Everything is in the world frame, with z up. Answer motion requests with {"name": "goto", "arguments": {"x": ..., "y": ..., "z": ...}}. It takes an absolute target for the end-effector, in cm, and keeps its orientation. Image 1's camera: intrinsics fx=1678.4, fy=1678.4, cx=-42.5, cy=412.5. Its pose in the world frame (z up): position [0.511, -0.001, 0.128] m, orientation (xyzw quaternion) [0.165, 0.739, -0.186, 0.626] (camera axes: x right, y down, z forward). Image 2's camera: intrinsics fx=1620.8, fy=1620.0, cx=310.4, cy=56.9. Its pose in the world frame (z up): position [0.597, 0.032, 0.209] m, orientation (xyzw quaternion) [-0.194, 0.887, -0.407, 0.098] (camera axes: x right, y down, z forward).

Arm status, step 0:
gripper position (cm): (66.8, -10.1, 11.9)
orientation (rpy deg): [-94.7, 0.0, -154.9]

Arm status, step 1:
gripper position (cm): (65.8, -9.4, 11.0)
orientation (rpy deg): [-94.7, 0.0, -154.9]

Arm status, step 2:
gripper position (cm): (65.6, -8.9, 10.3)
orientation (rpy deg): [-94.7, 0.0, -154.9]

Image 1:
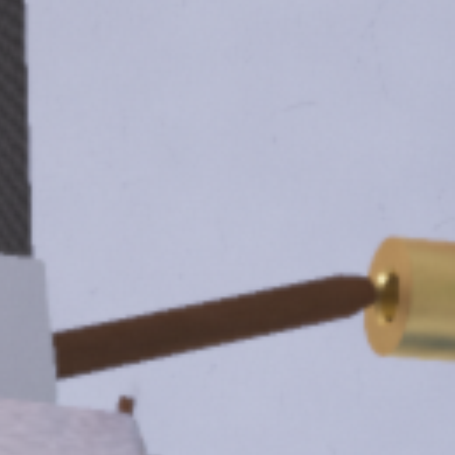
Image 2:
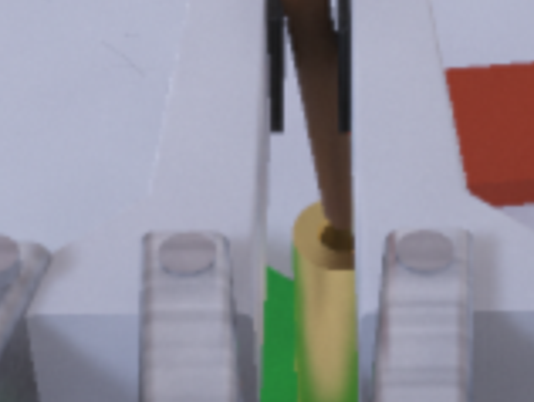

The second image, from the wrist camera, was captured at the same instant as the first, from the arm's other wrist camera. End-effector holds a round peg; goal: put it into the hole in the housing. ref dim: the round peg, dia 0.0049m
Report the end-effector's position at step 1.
(65.8, -9.4, 11.0)

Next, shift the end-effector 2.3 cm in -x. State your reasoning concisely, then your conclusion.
Now at (65.6, -8.9, 10.3)
Move by (-2.3, 0.0, 0.0)
x: 65.6 - 2.3 = 63.3
y: -8.9 + 0.0 = -8.9
z: 10.3 + 0.0 = 10.3
So: {"name": "goto", "arguments": {"x": 63.3, "y": -8.9, "z": 10.3}}

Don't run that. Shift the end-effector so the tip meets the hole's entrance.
{"name": "goto", "arguments": {"x": 65.6, "y": -8.8, "z": 10.1}}
